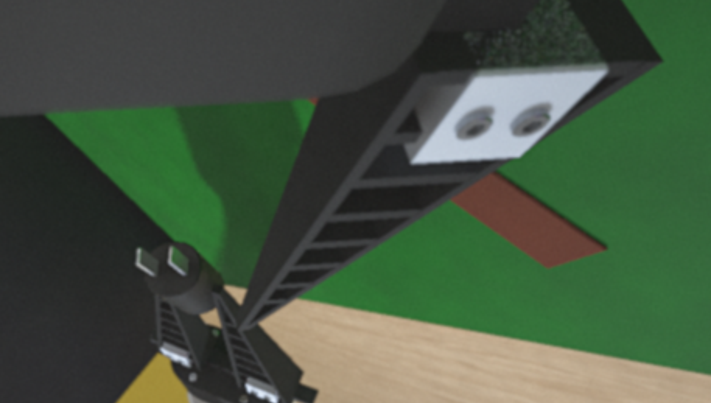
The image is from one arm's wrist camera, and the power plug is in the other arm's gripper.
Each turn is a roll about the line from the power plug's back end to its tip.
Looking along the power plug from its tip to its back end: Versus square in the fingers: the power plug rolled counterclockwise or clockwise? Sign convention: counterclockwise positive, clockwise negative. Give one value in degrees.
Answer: 19
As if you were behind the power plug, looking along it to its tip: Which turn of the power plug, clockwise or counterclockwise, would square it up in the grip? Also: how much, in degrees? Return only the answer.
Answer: Counterclockwise, 19 deg
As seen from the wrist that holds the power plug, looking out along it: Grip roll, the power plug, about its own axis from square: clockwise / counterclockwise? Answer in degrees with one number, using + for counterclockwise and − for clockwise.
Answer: -19
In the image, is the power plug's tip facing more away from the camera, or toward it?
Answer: Toward
